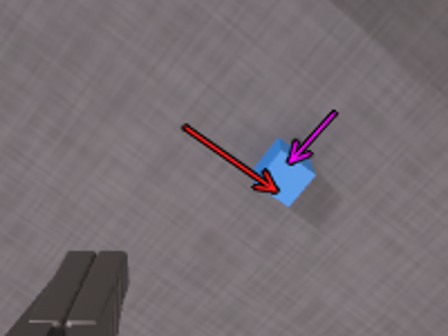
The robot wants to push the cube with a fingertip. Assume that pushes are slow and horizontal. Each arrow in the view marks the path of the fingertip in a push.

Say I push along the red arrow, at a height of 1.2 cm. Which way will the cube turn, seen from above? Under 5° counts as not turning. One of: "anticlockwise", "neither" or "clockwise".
anticlockwise
